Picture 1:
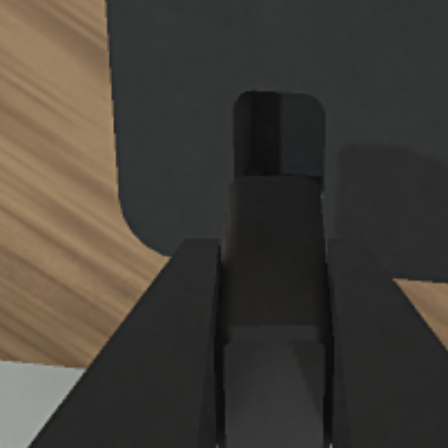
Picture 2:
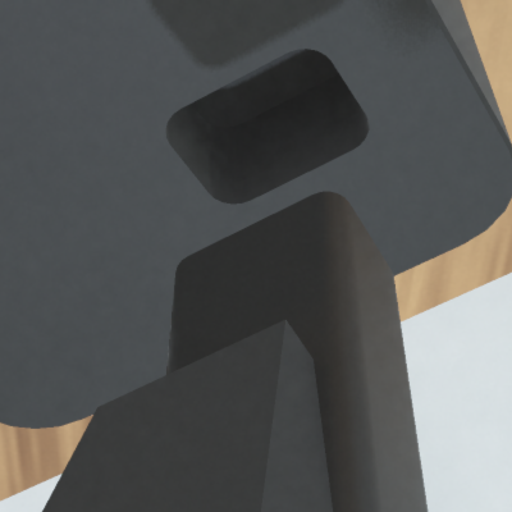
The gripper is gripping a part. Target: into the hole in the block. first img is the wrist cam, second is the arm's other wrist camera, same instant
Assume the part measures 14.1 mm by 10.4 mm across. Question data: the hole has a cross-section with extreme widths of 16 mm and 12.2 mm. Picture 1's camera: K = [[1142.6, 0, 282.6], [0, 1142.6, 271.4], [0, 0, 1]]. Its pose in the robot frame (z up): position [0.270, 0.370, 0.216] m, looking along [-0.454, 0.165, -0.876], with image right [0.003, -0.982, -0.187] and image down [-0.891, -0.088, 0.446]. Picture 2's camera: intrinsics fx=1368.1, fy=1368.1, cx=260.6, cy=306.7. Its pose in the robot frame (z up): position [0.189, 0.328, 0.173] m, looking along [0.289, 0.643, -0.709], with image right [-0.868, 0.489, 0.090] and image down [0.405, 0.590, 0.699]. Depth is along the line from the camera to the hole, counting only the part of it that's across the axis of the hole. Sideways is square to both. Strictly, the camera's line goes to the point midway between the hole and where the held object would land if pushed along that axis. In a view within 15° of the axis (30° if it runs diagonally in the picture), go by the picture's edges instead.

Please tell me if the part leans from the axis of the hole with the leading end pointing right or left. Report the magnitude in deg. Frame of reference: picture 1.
10 degrees left
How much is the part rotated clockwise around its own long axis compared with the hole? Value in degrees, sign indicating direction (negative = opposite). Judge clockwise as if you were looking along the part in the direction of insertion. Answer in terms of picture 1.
0
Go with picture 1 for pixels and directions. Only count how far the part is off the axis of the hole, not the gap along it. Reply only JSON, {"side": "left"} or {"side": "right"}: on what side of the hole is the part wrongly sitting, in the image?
{"side": "right"}
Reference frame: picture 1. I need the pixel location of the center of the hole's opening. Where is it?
(278, 150)
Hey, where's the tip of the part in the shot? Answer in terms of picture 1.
(274, 230)
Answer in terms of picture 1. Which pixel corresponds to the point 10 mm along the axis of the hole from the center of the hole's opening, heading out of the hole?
(263, 179)
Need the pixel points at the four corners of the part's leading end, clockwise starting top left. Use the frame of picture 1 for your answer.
(235, 180), (312, 180), (311, 278), (237, 278)
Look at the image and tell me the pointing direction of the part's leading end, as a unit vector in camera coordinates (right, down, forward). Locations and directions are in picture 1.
[-0.01, -0.46, 0.89]
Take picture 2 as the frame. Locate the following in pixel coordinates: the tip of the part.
(284, 271)
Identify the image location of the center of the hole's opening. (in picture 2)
(268, 130)
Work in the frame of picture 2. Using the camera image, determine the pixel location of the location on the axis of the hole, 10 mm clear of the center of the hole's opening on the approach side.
(279, 204)
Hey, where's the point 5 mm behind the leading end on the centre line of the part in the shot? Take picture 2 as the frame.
(285, 310)
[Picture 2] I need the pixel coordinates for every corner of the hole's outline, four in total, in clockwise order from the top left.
(153, 123), (316, 37), (380, 136), (224, 213)
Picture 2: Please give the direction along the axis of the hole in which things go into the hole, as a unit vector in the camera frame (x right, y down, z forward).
[-0.09, -0.70, 0.71]
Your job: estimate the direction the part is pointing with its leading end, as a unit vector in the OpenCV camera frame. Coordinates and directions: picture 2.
[0.00, -0.57, 0.82]
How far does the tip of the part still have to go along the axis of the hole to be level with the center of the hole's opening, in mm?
22 mm
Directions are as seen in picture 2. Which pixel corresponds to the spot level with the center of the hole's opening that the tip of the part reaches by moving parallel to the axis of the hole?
(258, 94)
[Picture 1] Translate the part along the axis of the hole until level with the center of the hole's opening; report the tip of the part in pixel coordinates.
(306, 160)
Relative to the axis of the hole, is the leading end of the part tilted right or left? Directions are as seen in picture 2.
Right
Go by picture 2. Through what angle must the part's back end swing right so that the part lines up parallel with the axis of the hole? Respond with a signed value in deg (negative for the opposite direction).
4
